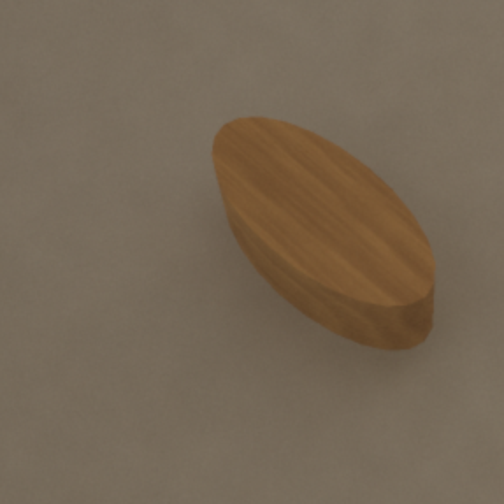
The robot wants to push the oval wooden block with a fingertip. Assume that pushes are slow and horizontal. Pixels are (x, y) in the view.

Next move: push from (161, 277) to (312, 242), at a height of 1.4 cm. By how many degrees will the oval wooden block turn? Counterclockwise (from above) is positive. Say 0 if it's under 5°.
0
